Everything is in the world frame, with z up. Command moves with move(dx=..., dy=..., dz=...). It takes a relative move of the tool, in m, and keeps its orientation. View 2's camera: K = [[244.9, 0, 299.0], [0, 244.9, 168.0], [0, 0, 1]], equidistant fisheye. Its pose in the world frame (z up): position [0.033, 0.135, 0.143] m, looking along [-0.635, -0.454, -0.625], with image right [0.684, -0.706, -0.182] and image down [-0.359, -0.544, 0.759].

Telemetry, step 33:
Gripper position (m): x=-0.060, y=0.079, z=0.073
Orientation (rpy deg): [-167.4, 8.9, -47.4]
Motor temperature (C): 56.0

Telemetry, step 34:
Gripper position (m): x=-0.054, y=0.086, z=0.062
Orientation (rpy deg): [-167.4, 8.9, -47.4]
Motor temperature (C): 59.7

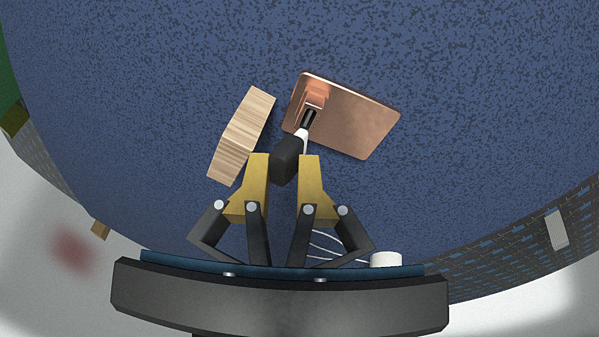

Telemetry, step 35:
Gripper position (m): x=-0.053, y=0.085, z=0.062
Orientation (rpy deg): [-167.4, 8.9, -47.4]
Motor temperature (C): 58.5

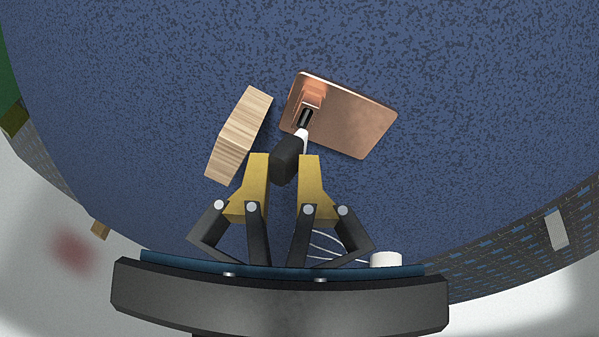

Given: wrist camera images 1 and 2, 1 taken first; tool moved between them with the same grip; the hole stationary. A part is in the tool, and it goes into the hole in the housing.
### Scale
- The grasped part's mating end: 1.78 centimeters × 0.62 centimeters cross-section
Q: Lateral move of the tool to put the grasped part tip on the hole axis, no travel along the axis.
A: move(dx=-0.001, dy=0.002, dz=0.000)

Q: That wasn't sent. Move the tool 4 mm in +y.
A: move(dx=0.000, dy=0.004, dz=0.000)

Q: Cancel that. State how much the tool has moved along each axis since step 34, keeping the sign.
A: x=0.001, y=-0.001, z=0.000

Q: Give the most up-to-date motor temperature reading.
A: 58.5 C
